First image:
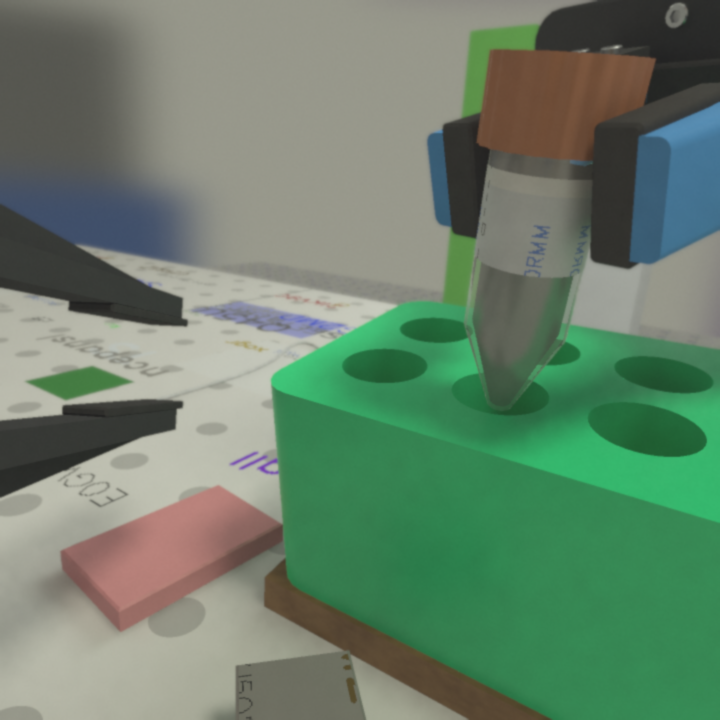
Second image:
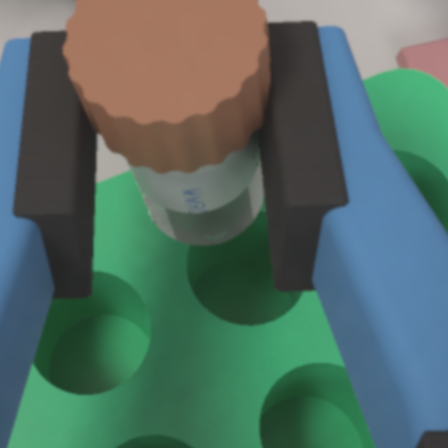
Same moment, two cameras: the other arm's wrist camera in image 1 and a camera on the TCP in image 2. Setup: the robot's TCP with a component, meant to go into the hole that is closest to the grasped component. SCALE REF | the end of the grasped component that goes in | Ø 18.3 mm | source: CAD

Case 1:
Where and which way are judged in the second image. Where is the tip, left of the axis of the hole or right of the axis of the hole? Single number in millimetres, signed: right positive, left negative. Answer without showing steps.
-6.1
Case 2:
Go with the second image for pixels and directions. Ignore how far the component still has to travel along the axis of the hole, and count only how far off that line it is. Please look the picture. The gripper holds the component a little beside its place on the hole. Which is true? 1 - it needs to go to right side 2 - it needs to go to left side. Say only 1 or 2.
1
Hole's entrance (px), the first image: [499, 392]
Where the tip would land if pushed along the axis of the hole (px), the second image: [213, 229]
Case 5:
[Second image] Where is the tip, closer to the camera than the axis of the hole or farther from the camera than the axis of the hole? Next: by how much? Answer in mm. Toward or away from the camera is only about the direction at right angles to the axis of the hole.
5.5 mm farther
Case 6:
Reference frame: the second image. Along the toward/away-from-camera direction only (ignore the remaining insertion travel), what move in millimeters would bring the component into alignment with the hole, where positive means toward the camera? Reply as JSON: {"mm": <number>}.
{"mm": 5.5}
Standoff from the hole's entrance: 1.4 mm
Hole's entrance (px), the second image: [246, 265]
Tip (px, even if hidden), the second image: [213, 227]
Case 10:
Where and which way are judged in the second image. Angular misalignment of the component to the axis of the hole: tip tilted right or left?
Right
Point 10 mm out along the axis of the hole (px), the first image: [504, 348]
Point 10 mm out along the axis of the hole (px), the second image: [250, 244]
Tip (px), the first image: [499, 404]
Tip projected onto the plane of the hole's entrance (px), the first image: [498, 410]
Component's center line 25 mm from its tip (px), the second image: [197, 164]
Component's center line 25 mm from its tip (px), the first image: [523, 284]
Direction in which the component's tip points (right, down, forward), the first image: [-0.06, 0.88, 0.48]
